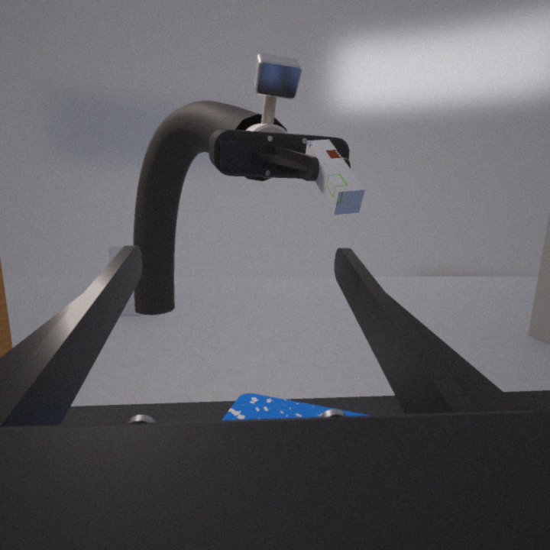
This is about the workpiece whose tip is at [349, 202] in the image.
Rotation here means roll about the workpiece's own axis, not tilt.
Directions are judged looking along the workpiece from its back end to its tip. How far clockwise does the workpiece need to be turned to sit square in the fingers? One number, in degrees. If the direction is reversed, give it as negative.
-6.9

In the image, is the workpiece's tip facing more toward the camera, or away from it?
toward
